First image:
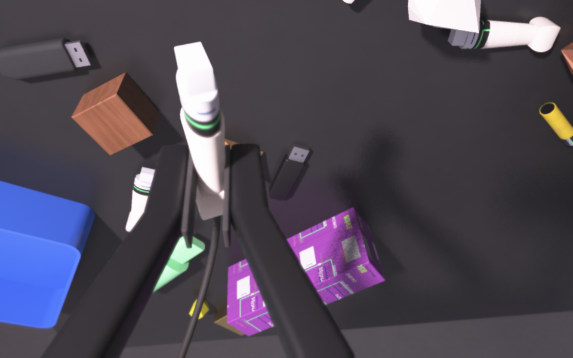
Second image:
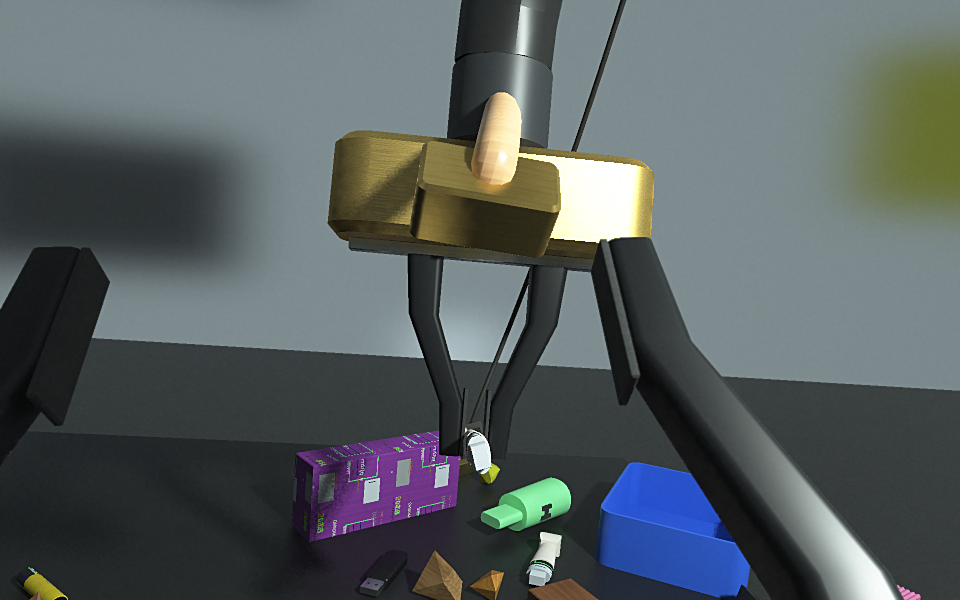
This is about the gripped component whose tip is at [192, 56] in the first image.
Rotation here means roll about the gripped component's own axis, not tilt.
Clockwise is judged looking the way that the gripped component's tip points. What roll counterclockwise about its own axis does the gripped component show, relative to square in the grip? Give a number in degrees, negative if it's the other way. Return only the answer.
-18
